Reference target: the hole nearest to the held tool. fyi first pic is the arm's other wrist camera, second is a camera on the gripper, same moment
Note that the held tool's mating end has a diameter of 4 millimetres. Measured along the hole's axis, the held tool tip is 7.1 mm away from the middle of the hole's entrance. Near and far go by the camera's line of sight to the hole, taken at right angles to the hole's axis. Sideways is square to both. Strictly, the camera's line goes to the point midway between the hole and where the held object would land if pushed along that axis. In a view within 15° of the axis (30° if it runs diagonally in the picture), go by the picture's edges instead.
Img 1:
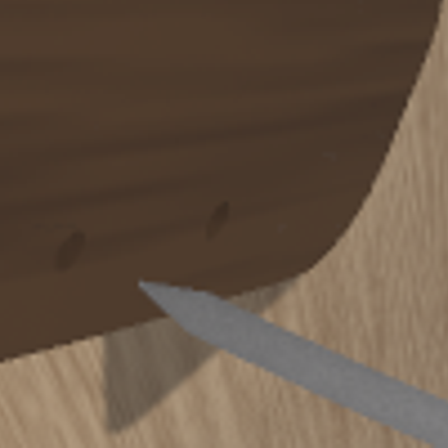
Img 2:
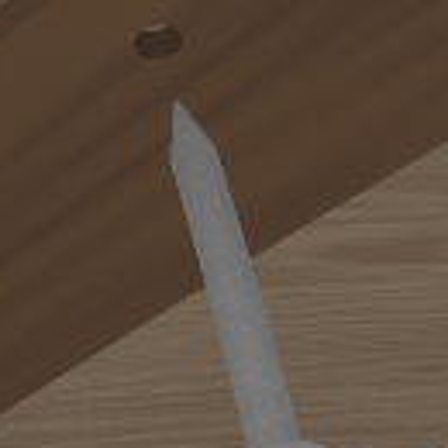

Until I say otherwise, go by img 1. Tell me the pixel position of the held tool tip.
(141, 284)

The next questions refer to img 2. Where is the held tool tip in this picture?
(177, 104)

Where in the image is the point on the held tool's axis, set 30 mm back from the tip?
(263, 403)

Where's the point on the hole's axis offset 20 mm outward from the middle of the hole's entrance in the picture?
(197, 213)

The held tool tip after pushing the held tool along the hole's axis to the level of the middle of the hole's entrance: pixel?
(163, 46)

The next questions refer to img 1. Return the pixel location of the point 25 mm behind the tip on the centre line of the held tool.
(402, 407)

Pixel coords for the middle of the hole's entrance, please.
(70, 251)

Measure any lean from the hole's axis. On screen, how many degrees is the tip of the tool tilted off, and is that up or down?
3°, down

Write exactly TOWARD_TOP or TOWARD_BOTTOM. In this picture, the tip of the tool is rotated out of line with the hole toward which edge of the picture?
TOWARD_BOTTOM

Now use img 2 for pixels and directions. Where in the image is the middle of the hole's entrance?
(158, 42)

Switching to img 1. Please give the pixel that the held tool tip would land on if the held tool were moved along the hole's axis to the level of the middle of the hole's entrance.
(73, 243)

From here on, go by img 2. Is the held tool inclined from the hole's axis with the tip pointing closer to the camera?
Yes

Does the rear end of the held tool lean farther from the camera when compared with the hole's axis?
Yes
